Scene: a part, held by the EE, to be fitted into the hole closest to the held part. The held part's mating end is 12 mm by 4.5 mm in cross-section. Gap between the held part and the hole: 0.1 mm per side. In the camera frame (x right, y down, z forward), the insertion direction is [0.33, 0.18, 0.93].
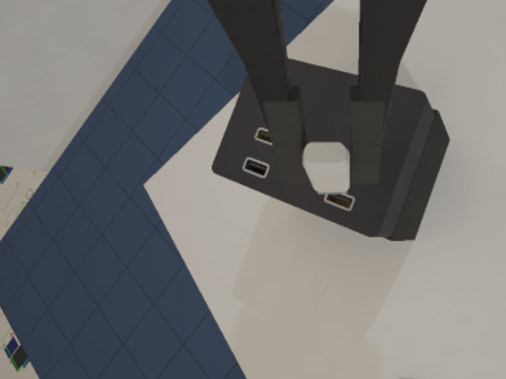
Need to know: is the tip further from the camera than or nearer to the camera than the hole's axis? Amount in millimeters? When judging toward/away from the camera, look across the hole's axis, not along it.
nearer, 2.4 mm
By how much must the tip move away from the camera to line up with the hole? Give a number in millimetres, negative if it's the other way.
2.4
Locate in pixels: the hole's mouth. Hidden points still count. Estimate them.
[339, 199]
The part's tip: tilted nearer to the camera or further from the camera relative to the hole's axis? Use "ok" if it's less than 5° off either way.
further
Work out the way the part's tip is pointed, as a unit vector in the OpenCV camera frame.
[0.00, 0.26, 0.96]
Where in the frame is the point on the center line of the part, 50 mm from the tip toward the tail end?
[325, 154]
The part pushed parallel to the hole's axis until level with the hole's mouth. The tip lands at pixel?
[346, 192]
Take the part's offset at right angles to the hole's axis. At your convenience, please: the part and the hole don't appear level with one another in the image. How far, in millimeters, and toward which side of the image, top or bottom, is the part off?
Toward the top, 3.7 mm
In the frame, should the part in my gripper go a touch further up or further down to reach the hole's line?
down
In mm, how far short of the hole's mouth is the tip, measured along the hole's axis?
16.4 mm
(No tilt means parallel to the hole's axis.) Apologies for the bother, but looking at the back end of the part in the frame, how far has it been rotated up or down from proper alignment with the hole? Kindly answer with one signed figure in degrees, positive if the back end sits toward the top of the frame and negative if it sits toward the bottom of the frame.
+10°
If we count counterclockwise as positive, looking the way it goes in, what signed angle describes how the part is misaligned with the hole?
22°
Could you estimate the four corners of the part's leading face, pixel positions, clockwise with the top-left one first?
[318, 183], [347, 183], [347, 194], [318, 194]
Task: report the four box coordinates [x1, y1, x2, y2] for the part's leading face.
[318, 183, 347, 194]
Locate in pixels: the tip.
[332, 188]
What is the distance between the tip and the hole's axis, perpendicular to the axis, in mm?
4.4 mm
